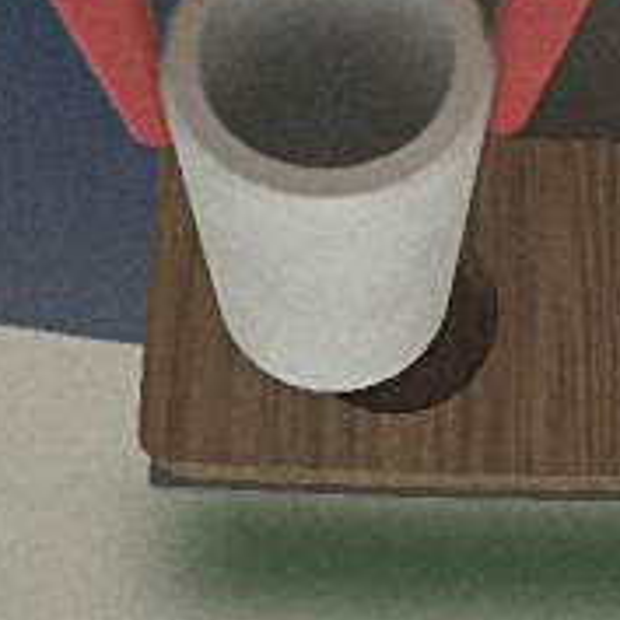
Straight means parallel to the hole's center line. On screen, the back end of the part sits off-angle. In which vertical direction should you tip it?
Down

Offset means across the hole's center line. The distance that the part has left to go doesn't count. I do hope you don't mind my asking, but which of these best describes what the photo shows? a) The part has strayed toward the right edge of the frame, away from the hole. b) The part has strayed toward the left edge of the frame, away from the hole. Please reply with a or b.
b

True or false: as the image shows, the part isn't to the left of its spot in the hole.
False

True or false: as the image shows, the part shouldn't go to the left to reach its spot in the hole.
True
